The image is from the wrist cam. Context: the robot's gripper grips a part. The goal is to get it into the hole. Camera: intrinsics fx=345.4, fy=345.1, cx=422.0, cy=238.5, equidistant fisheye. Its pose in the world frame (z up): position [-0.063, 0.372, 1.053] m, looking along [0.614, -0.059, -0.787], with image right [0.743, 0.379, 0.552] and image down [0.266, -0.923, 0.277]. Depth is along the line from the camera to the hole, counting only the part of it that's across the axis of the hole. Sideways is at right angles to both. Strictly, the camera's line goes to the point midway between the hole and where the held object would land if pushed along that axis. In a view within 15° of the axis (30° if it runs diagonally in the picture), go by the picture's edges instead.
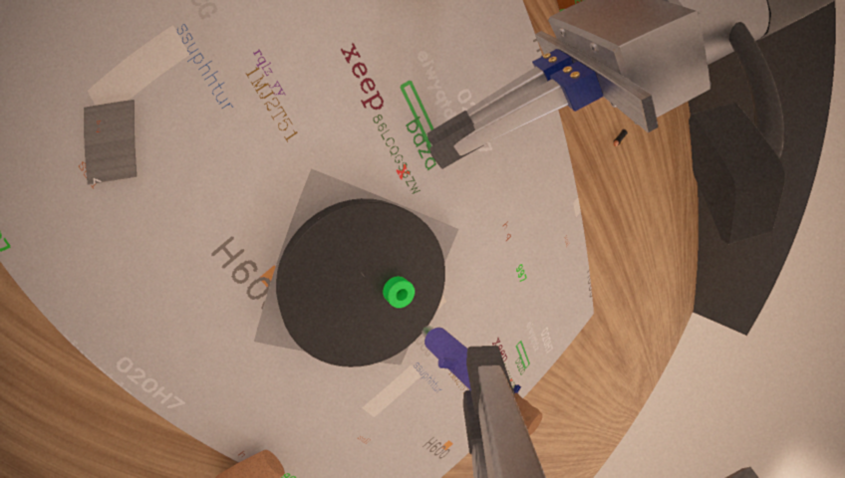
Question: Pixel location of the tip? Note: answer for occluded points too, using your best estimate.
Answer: (427, 331)

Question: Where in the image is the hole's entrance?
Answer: (401, 294)

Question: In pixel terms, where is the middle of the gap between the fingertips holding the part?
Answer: (479, 377)

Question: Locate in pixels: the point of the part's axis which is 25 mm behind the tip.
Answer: (457, 358)

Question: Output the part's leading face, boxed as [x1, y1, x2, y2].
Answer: [421, 325, 433, 337]

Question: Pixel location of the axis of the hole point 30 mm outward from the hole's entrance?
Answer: (432, 321)

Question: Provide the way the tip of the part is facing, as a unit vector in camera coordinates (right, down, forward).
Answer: [-0.45, -0.21, 0.87]

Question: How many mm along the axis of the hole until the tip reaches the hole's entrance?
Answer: 26.8 mm

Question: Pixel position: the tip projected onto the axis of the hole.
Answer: (428, 318)

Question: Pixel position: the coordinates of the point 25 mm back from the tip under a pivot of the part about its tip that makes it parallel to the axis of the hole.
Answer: (459, 360)

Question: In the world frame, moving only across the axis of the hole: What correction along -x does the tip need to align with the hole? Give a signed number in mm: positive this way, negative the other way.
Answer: 2.4

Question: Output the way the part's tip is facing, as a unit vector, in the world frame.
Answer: [0.14, -0.03, -0.99]

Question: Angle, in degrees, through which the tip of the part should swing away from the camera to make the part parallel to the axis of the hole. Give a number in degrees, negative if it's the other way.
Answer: -4

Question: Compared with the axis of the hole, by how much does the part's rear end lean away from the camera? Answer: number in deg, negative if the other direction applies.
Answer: -4

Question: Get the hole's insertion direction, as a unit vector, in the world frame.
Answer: [0.09, 0.00, -1.00]

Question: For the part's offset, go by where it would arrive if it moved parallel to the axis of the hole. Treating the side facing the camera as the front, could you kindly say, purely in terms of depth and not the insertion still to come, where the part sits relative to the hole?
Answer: Behind it

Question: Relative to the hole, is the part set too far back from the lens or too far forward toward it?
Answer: Too far back from the lens, 4.7 mm.
